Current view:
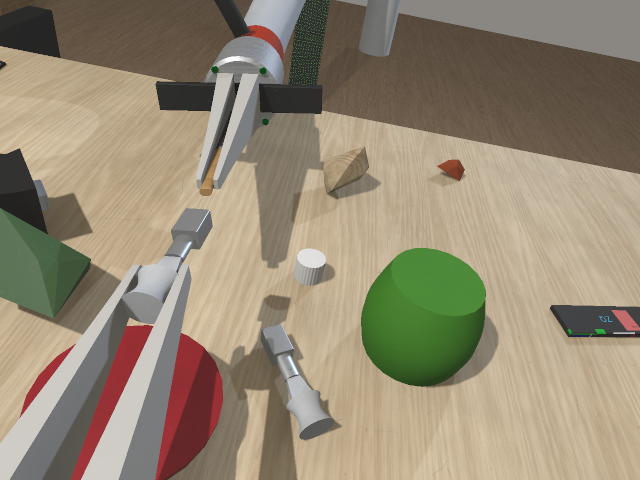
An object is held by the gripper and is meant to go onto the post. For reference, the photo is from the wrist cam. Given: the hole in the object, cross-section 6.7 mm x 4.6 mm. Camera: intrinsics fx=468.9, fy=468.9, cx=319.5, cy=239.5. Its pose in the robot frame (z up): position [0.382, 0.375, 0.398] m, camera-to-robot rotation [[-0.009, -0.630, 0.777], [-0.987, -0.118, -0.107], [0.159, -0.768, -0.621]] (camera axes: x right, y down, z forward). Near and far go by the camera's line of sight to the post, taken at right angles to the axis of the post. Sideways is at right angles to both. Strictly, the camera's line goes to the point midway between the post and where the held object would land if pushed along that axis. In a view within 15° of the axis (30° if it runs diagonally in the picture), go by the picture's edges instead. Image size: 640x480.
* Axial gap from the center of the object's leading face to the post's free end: 27 mm
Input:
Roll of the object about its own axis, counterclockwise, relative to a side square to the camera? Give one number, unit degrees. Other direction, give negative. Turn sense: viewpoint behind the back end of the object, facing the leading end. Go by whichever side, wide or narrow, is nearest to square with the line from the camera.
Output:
+33.9
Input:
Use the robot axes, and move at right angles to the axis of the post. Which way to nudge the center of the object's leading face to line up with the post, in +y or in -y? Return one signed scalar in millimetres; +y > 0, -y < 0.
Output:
+2
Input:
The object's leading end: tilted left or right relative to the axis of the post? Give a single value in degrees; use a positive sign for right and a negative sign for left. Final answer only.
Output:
+7.0
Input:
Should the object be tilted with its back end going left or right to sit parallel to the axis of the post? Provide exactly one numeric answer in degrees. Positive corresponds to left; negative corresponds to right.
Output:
-7.0
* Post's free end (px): [205, 192]
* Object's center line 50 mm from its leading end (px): [153, 291]
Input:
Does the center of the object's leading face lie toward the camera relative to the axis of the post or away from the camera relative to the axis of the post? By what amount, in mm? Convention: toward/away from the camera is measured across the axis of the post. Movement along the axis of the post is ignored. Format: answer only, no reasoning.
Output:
Toward, 4 mm
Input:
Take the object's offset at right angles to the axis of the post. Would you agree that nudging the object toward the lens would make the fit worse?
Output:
Yes
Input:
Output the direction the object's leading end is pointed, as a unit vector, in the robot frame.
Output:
[0.99, -0.14, -0.03]
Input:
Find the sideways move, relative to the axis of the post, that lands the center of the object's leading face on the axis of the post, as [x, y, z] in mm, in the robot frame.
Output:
[-0.1, 2.3, -3.2]
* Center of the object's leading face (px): [199, 217]
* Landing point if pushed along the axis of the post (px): [210, 187]
